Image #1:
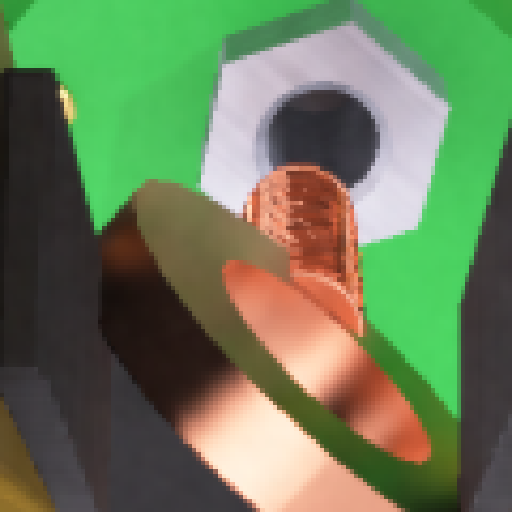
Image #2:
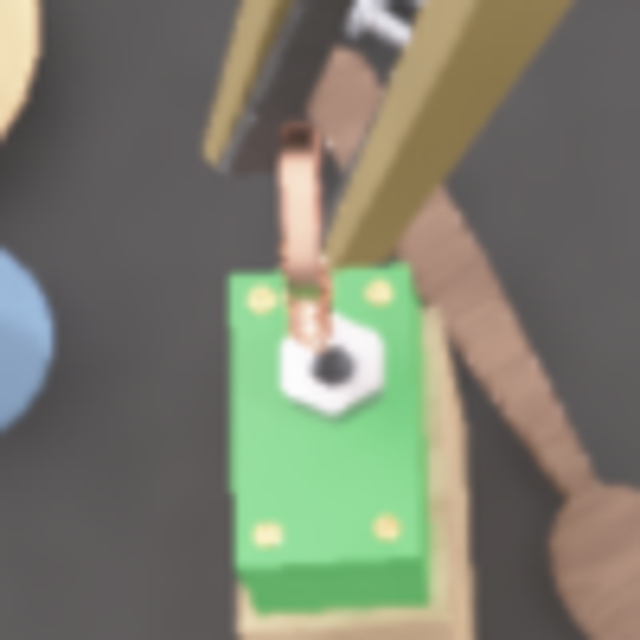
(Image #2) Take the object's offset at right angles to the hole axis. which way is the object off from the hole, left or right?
left
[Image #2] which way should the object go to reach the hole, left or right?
right
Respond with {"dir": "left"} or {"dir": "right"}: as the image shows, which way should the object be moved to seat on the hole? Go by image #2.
{"dir": "right"}
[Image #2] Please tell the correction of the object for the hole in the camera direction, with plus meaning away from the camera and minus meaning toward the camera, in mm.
-1 mm
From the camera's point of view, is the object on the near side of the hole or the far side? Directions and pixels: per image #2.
The far side.
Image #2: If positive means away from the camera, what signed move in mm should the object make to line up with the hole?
-1 mm
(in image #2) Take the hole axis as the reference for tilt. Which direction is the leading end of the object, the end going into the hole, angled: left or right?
left
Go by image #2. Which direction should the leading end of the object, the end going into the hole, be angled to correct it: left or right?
right
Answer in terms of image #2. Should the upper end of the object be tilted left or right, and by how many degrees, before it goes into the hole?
Left, 6.6 degrees
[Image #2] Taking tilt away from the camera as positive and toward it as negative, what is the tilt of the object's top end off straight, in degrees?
+5.1°
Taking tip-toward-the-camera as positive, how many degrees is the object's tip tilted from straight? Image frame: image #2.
5.1 degrees
